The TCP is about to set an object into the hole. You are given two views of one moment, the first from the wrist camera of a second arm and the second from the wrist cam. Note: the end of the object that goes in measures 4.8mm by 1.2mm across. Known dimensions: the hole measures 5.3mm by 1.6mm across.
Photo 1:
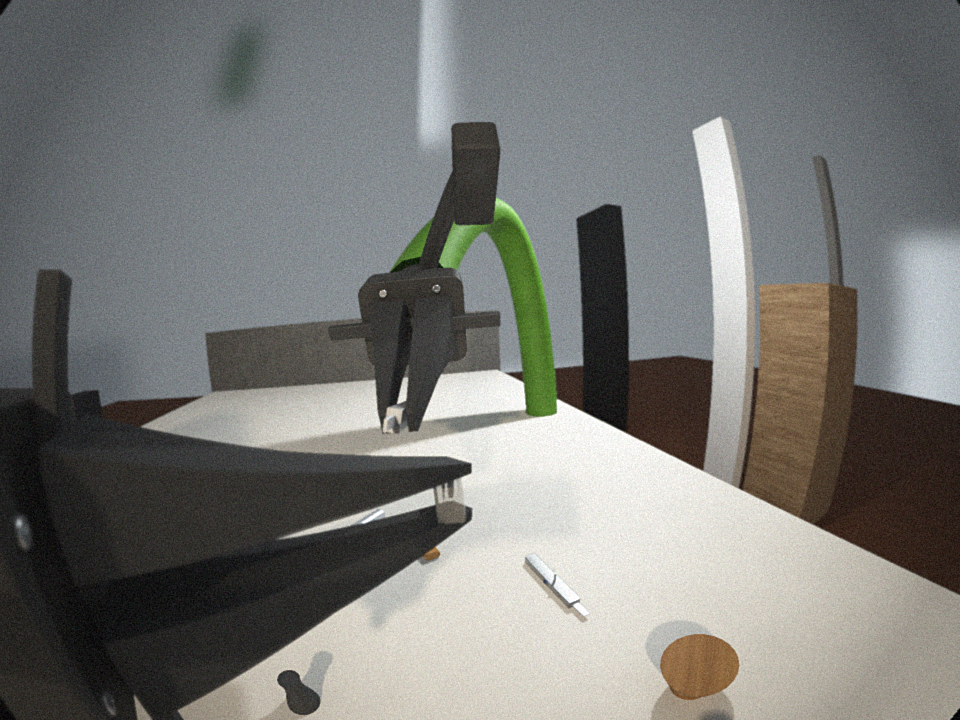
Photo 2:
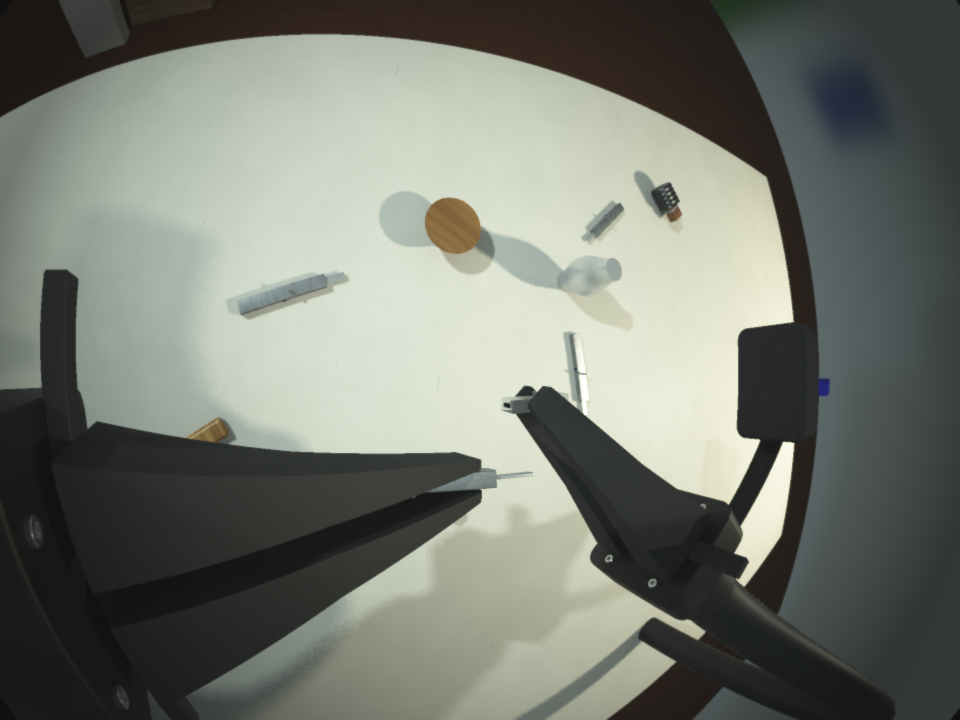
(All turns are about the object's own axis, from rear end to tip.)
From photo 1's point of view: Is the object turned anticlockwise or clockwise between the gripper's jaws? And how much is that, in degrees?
clockwise, 13.7 degrees
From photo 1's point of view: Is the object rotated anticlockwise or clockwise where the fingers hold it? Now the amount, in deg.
clockwise, 13.7 degrees
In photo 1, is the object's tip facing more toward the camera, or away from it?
toward
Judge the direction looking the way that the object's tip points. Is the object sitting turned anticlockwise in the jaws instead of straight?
yes
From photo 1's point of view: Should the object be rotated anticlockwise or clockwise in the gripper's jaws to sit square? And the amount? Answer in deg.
anticlockwise, 13.7 degrees
